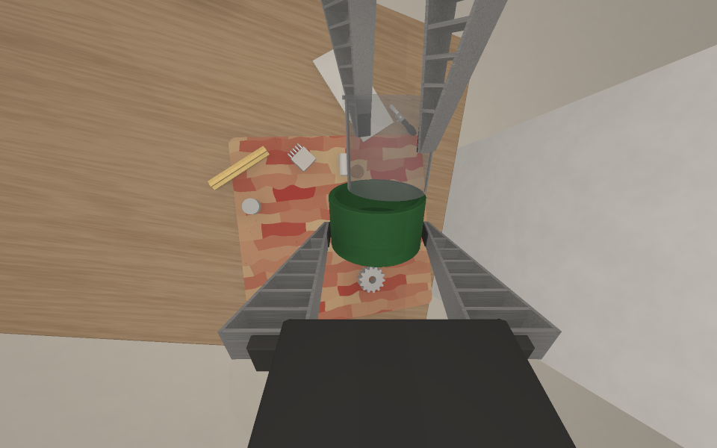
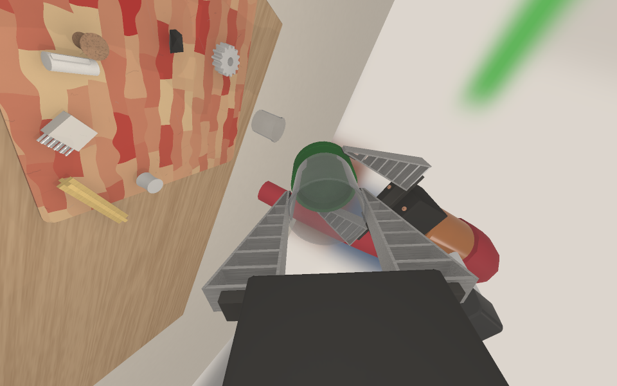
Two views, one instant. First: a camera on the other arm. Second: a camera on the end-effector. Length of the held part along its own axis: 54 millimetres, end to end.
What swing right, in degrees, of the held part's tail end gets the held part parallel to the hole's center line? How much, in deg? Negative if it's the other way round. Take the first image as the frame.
-1

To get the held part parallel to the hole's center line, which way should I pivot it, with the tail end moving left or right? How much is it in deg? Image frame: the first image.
1 degree left

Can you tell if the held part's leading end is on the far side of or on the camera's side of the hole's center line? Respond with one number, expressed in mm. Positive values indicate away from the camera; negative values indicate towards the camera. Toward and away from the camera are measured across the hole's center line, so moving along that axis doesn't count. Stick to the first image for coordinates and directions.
5.4

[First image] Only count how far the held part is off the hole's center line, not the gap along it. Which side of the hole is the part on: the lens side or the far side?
the far side

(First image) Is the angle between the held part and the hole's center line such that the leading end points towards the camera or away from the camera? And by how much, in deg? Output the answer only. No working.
2 degrees towards
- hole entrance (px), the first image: (376, 193)
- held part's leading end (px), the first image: (386, 187)
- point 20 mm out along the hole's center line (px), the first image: (377, 162)
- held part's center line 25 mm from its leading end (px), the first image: (389, 148)
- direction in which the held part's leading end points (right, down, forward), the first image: [-0.01, 0.90, 0.43]
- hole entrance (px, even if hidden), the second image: (324, 186)
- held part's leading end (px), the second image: (324, 179)
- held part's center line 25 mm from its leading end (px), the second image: (325, 193)
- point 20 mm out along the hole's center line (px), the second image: (325, 198)
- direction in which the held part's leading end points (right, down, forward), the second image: [0.02, -0.51, 0.86]
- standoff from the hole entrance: 2.4 mm
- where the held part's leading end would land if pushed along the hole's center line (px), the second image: (323, 178)
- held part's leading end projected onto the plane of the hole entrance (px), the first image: (386, 191)

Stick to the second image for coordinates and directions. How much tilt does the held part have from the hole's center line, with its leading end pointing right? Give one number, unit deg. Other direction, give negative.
1

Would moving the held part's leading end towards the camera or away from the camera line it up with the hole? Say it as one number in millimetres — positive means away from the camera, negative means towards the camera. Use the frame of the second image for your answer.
8.2

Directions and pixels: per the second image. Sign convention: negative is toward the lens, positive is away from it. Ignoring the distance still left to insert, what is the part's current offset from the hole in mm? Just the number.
-8.2
